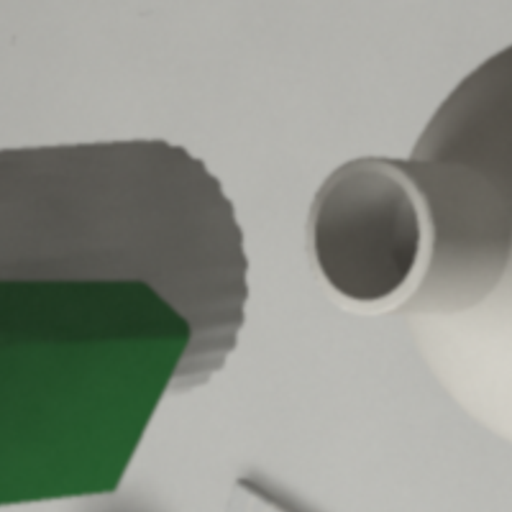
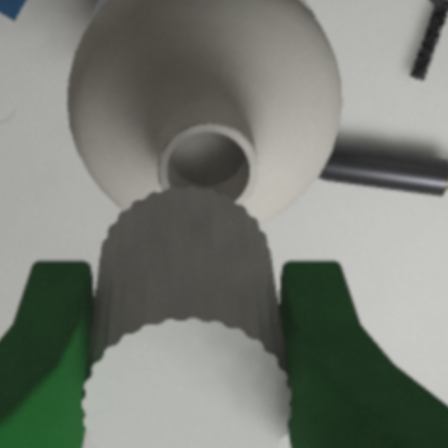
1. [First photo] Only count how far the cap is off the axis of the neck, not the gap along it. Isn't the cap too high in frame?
No
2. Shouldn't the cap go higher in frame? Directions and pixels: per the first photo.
Yes
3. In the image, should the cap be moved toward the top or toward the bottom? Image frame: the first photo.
Top
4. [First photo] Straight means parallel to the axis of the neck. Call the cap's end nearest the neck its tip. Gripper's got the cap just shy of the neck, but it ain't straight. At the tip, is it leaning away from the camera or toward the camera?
Toward
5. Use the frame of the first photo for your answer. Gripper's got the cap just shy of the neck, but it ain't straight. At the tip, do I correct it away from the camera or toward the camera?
Away
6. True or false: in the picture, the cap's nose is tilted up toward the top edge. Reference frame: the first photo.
True
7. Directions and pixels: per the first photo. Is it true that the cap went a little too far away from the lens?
Yes
